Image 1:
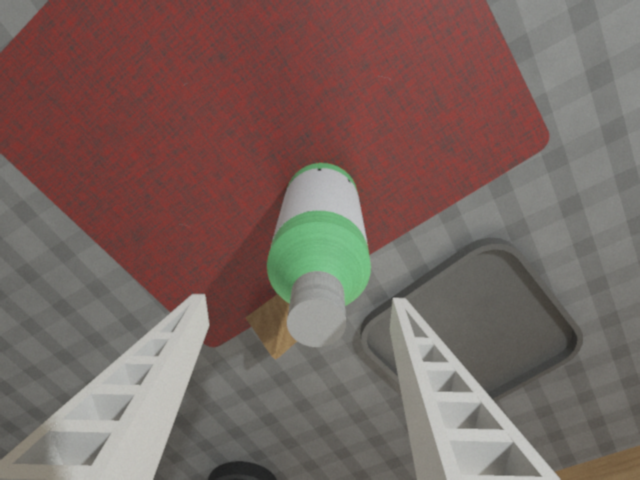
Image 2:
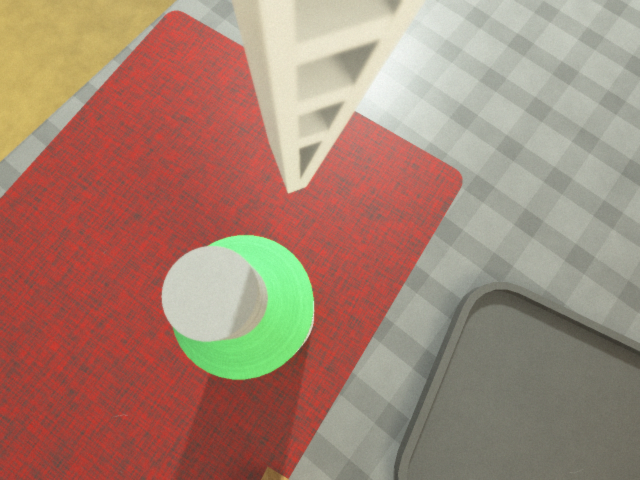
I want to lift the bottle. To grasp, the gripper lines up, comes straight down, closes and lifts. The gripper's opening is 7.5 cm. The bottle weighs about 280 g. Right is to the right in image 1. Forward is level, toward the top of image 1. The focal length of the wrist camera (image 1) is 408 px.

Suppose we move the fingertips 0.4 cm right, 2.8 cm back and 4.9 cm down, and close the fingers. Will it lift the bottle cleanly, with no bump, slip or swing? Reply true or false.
true
